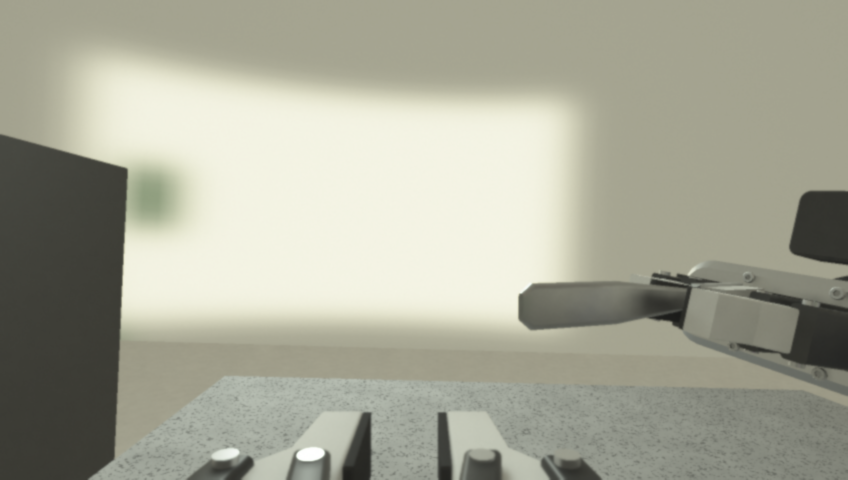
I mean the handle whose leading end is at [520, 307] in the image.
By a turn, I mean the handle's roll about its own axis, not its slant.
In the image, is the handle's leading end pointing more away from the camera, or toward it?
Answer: toward
